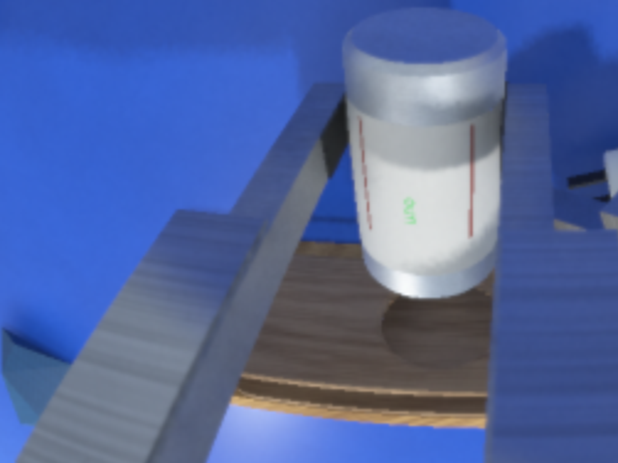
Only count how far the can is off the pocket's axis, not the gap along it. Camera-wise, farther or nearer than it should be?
Nearer
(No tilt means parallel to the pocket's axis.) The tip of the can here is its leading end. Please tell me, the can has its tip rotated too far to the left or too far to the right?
Too far to the left.
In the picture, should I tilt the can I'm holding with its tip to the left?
No
